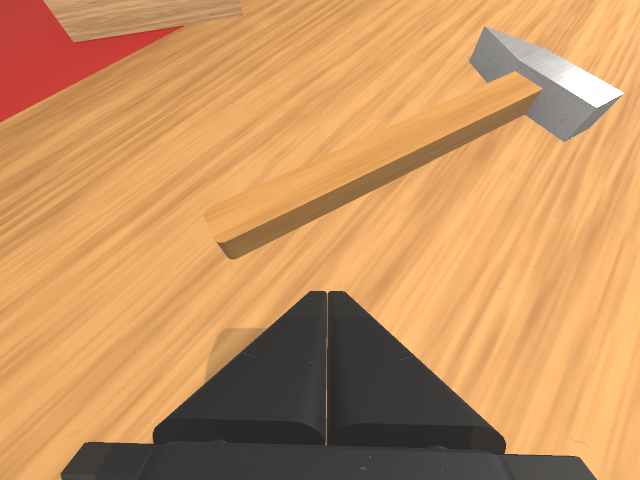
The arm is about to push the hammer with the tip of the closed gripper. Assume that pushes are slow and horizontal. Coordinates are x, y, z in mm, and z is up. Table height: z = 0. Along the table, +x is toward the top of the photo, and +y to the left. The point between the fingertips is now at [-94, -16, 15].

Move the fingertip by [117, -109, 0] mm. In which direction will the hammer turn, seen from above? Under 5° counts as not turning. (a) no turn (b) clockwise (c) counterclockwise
b
